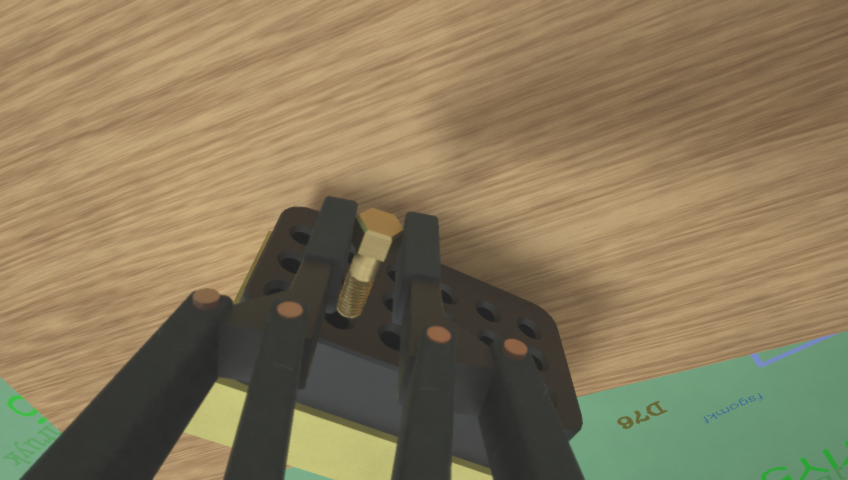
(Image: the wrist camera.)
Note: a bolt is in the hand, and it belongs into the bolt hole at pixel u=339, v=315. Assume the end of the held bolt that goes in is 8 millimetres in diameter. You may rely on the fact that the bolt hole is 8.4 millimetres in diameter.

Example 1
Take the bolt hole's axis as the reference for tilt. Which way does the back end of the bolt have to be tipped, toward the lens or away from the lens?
Away from the lens

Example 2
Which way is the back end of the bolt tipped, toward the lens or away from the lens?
Toward the lens

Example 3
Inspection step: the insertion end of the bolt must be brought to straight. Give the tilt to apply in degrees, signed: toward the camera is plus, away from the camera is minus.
4.1°

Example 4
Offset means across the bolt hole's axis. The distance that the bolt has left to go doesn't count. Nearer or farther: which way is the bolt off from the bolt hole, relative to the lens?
Nearer

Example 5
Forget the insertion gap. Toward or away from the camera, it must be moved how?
Away from the camera

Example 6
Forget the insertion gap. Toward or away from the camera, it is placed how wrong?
Too much toward the camera

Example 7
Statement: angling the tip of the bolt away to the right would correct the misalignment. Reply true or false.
false
